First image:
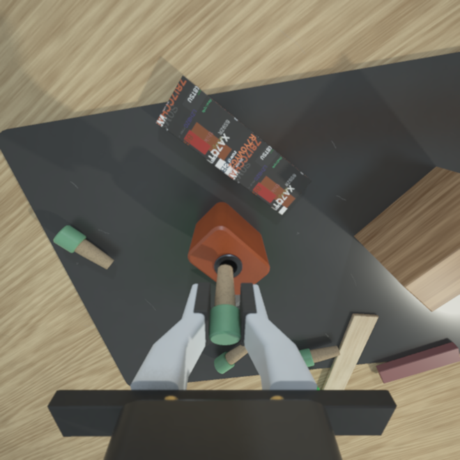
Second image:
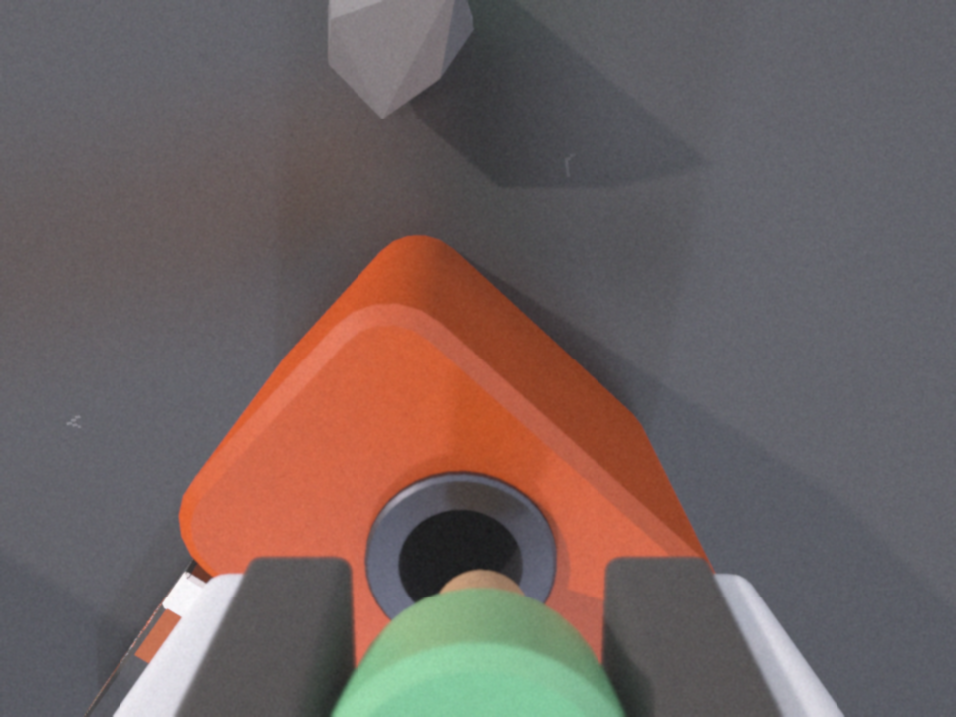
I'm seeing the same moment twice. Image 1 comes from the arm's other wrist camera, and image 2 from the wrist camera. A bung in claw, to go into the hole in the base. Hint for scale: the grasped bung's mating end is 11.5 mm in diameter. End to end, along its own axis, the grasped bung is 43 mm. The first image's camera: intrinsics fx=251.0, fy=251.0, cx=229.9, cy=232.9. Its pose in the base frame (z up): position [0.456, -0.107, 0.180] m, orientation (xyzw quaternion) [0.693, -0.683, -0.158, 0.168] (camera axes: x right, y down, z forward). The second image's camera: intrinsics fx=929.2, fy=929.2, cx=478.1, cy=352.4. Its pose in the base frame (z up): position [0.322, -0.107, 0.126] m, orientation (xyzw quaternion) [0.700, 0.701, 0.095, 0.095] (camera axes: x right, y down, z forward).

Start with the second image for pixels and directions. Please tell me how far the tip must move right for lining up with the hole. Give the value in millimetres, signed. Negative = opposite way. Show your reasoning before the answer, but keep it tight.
Tip at x=481, y=620, hole at x=460, y=566
Gap along the axis ≈ 5.5 mm
Pushed straight in, it lands at x=481, y=589
Its miss has a component of 21.2 px right
Scale that way ≈ 10.49 px/mm
Offset = 21.2 / 10.49 = 2.0 mm
=> -2.0

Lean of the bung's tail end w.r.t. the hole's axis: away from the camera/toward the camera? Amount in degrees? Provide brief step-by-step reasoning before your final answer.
If it were straight, the bung would be seen about 32° from end-on
It's seen about 12° from end-on
Its tail end leans 32 - 12 = 20° toward the camera, so its tip points away from the camera
=> 20 deg toward

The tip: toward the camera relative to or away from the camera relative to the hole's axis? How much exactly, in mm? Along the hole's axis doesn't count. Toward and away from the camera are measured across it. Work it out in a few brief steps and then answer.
The second image: tip at x=481, y=620, hole at x=460, y=566
The first image: tip at x=225, y=269, hole at x=228, y=267
Let g be the gap along the axis, d the offset away from the second image's camera, and s the offset to the right in the second image
s ≈ 2.0 mm
In the second image it looks 4.7 mm out along the axis: 0.48 g + 0.88 d - 0.02 s = 4.7
In the first image it looks 1.1 mm out along the axis: 0.57 g - 0.82 d - 0.03 s = 1.1
Solving: g = 5.5 mm, d = 2.4 mm
=> 2.4 mm away

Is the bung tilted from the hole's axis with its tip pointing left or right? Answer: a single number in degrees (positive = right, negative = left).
1
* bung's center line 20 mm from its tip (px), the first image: x=225, y=298
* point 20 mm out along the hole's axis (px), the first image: x=228, y=287
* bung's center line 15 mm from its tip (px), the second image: x=480, y=665
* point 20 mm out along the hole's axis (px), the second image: x=455, y=698
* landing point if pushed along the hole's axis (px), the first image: x=225, y=264

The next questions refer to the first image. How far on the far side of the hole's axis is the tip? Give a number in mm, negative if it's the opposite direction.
-2.4

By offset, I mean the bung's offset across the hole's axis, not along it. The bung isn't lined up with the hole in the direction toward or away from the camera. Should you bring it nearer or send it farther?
Farther
